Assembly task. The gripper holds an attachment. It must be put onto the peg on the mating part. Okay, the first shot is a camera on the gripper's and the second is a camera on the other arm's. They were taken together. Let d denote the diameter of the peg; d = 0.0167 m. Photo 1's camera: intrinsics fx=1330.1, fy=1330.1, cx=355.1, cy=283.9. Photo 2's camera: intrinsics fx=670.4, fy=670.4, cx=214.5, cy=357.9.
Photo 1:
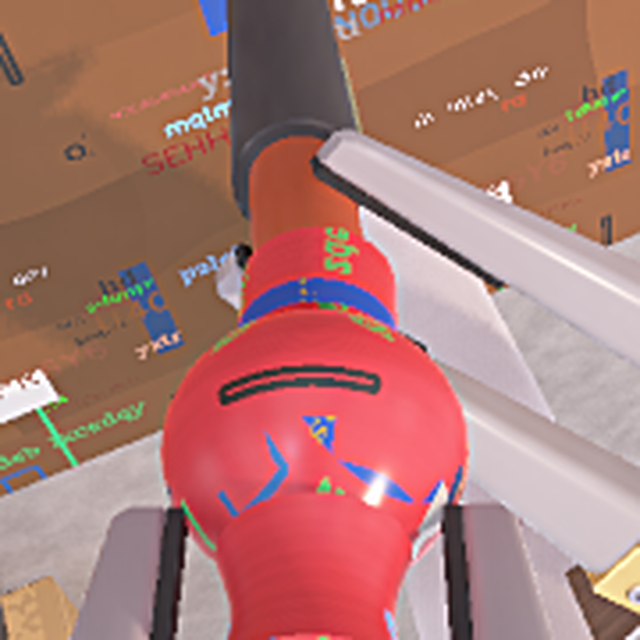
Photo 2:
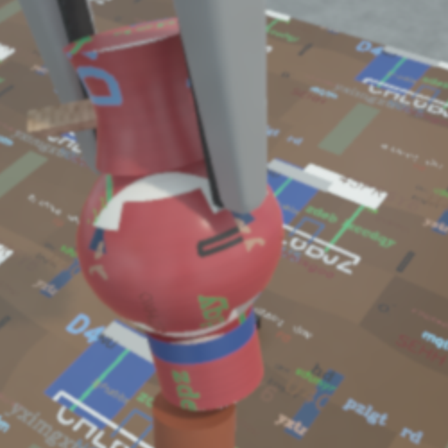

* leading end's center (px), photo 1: (318, 286)
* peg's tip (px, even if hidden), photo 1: (315, 297)
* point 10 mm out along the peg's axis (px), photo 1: (320, 336)
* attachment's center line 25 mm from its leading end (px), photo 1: (316, 420)
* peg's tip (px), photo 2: (193, 404)
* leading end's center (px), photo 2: (211, 377)
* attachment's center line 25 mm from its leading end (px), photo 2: (186, 265)
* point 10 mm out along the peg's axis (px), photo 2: (192, 361)
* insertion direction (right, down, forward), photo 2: [0.00, 0.85, 0.53]
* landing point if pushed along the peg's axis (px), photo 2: (211, 396)
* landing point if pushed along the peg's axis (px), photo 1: (316, 269)
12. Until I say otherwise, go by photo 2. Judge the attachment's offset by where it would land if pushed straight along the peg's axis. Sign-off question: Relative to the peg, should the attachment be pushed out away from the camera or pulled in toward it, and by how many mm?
In toward the camera, 2.6 mm
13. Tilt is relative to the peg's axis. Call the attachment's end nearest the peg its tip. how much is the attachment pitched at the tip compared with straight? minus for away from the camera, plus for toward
-2.0°
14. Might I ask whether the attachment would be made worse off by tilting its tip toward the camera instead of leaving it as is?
No
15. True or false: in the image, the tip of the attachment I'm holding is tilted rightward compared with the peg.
True
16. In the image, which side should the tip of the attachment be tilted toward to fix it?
Left
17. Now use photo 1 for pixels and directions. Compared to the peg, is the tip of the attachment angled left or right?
Right.
